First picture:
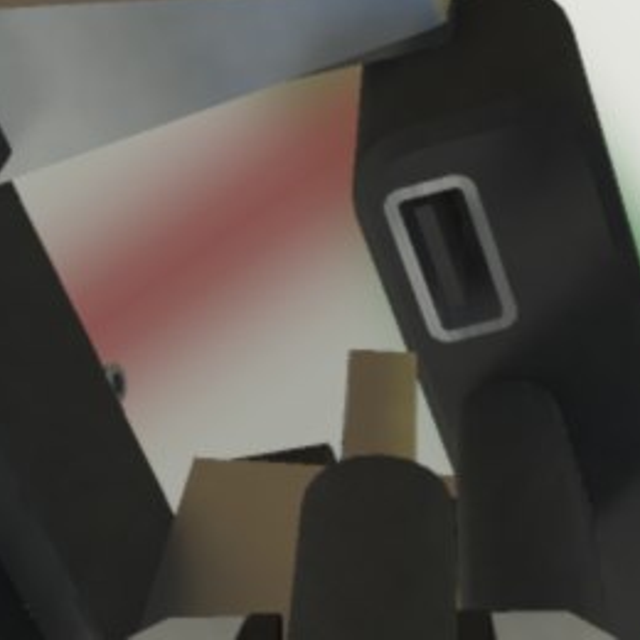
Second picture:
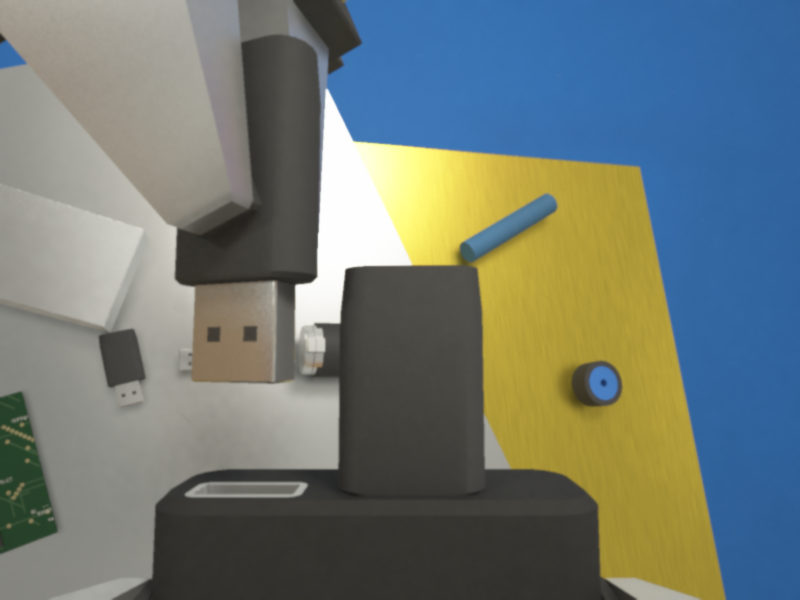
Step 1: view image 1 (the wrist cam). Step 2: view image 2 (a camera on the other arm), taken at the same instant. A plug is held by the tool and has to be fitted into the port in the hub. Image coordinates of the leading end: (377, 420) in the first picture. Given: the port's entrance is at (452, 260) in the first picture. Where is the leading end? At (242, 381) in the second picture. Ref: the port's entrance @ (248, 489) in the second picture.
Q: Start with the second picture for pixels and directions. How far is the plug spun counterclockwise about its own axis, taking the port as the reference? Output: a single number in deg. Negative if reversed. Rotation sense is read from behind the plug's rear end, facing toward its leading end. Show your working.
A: Across its leading end, its midline runs from (203, 380) to (284, 382)
Matched to the port, that would run from (192, 381) to (292, 381)
So it's rolled about 21° clockwise
Final answer: -21

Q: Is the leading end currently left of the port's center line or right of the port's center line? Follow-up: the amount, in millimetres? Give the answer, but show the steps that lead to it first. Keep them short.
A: Leading end at (242, 381), port at (248, 489)
Gap along the axis ≈ 14.1 mm
Pushed straight in, it lands at (239, 502)
Its miss has a component of 8.9 px left
Scale that way ≈ 8.45 px/mm
Offset = 8.9 / 8.45 = 1.1 mm
Final answer: left, 1.1 mm

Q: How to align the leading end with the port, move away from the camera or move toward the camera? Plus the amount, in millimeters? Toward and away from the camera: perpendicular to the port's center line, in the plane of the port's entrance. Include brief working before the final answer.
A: The second picture: leading end at (242, 381), port at (248, 489)
The first picture: leading end at (377, 420), port at (452, 260)
Let g be the gap along the axis, d the offset away from the second picture's camera, and s the offset to the right in the second picture
s ≈ -1.1 mm
In the second picture it looks 12.4 mm out along the axis: 0.97 g + 0.24 d = 12.4
In the first picture it looks -5.4 mm across the axis (right is positive): 0.86 d + 0.51 s = -5.4
Solving: g = 14.2 mm, d = -5.6 mm
Final answer: away, 5.6 mm

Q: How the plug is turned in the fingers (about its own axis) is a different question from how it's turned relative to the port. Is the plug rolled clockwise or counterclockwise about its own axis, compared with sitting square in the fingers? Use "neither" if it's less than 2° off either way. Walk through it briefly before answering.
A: Across its leading end, its midline runs from (203, 380) to (284, 382)
Square in the fingers, that would run from (200, 381) to (287, 382)
So it's rolled about 5° clockwise
Final answer: clockwise
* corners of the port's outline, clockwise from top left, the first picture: (395, 201), (461, 184), (506, 316), (443, 332)
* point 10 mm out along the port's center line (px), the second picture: (250, 411)
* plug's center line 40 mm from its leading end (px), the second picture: (251, 66)
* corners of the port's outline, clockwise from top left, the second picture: (191, 495), (206, 484), (300, 484), (293, 495)
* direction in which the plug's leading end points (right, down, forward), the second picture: [0.00, 1.00, -0.10]
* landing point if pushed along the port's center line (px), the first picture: (382, 284)
